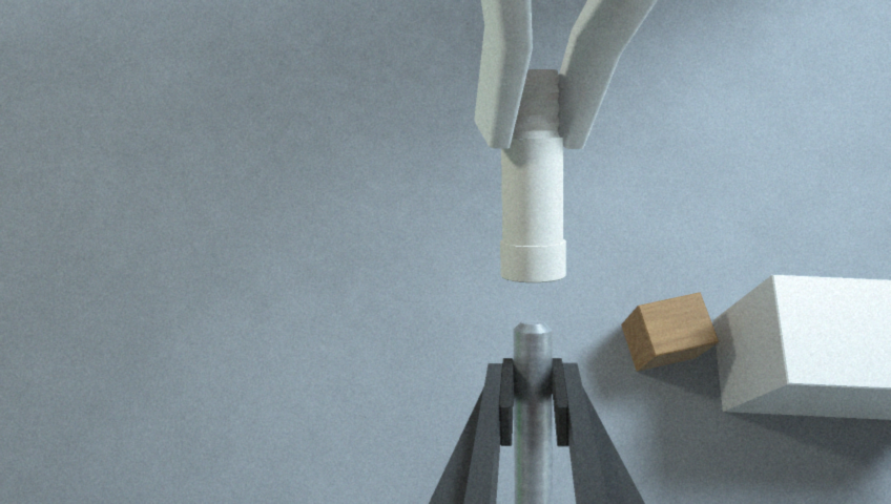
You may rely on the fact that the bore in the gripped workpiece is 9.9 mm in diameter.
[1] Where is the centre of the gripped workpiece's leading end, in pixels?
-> [532, 276]
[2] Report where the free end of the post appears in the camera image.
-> [532, 322]
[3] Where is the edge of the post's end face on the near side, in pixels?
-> [532, 324]
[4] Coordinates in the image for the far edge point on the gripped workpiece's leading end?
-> [532, 269]
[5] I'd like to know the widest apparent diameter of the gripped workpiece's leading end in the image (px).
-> 65 px
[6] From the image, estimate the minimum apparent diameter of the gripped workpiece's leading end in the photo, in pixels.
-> 14 px
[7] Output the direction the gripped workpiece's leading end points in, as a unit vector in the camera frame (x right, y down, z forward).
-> [0.03, 0.99, 0.16]
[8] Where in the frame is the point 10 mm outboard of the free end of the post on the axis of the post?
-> [532, 280]
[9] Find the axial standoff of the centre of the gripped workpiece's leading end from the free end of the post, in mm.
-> 11.1 mm
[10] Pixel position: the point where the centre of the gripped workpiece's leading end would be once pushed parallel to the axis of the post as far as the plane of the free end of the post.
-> [533, 323]
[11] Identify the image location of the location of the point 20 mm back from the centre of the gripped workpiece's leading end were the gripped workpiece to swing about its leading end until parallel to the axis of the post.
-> [532, 190]
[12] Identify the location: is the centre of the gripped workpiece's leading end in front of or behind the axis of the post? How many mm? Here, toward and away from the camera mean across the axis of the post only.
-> in front, 1.4 mm
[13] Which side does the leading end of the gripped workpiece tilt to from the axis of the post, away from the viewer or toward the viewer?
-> away
